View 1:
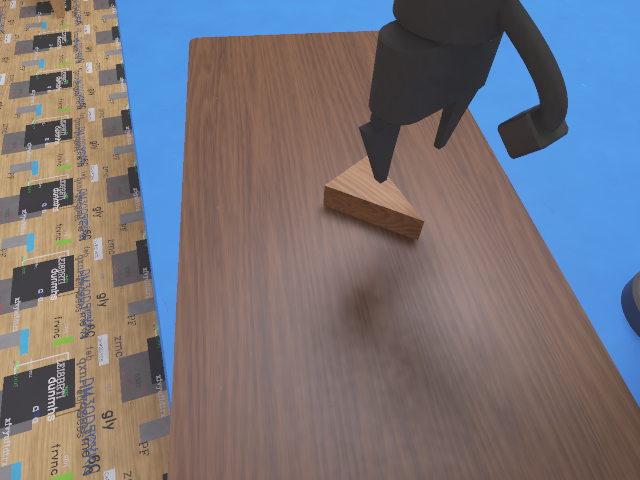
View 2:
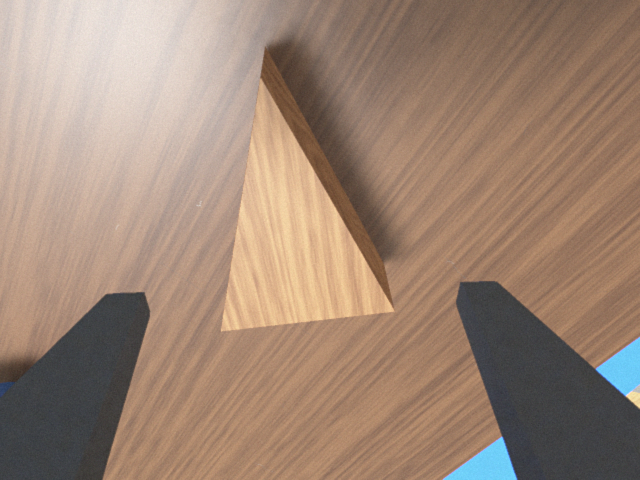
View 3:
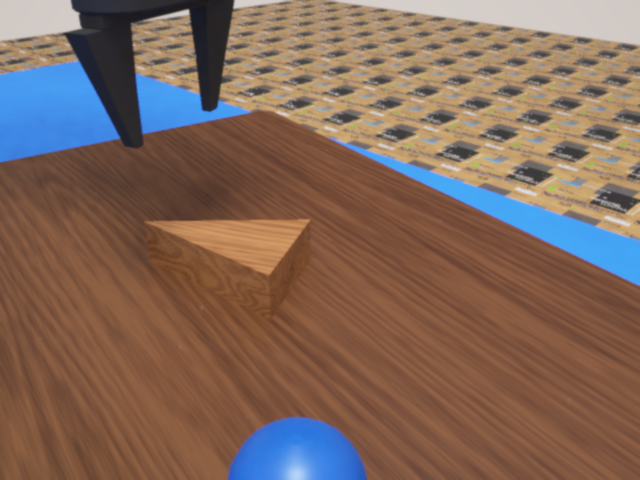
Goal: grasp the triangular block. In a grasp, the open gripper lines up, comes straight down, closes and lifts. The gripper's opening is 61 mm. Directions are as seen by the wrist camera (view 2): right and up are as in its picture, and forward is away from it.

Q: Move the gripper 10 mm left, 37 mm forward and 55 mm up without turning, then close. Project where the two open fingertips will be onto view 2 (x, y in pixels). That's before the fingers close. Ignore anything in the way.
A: (159, 81) and (384, 77)

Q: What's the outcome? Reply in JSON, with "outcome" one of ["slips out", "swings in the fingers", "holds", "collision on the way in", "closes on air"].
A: {"outcome": "holds"}
